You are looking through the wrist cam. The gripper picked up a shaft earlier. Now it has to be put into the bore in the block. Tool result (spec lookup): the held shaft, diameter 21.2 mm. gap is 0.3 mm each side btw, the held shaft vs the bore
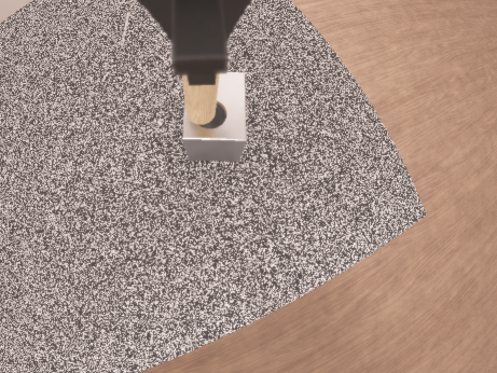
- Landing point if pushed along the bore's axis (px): [200, 111]
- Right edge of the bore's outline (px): [225, 113]

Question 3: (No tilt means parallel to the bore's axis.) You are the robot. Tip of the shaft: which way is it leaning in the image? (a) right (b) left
b

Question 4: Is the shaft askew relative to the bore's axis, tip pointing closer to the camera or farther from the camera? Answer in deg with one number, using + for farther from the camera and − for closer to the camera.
-1
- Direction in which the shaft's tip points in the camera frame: [0.03, 0.04, 1.00]

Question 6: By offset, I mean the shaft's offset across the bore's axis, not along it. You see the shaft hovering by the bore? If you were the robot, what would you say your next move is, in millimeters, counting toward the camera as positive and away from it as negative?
+1.9 mm
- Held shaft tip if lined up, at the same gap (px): [210, 113]
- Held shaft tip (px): [200, 111]
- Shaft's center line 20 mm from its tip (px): [200, 98]
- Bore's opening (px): [210, 113]
